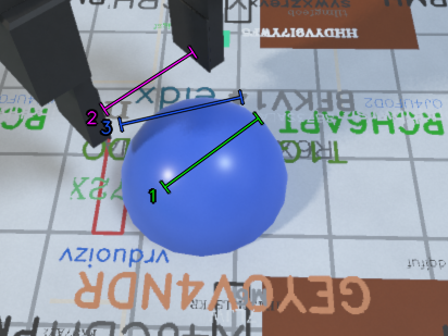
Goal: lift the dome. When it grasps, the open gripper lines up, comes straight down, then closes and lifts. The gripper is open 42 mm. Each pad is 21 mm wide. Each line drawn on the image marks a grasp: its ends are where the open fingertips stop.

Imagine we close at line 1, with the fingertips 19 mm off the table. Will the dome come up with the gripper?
No.
